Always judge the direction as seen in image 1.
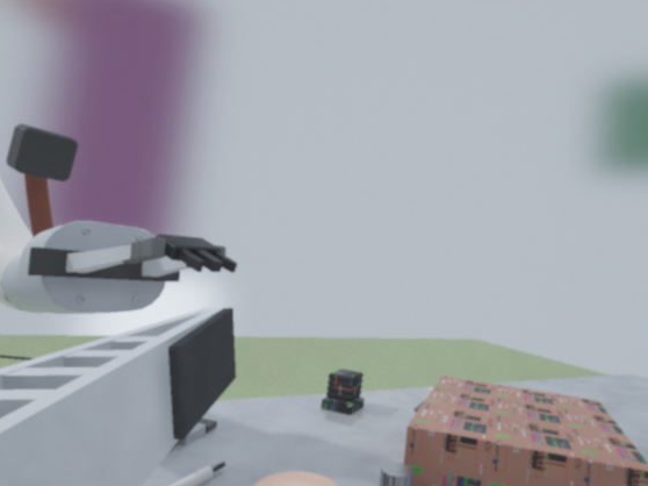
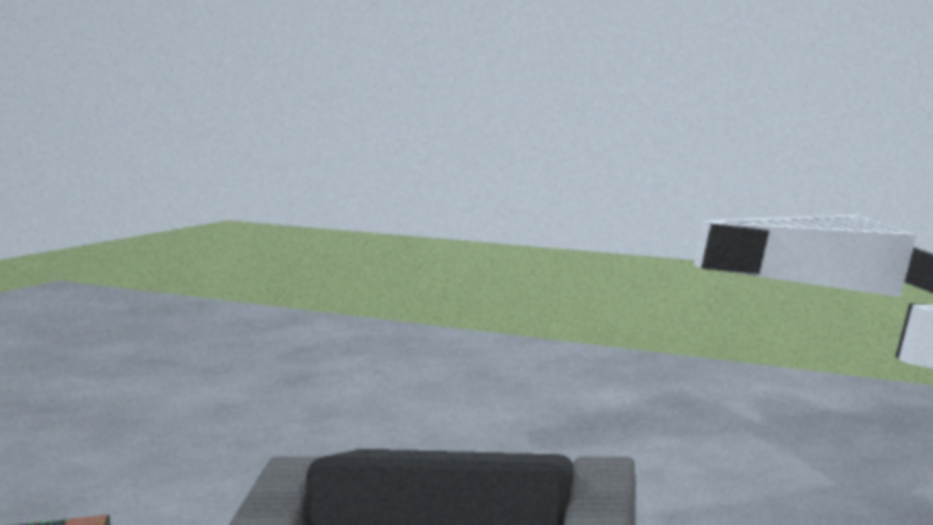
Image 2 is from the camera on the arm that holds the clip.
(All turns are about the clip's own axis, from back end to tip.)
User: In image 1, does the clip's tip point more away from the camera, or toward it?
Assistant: Toward
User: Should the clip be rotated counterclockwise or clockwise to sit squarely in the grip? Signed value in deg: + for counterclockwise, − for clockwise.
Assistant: -2
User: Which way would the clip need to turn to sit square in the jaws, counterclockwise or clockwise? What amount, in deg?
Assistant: Clockwise, 2 deg
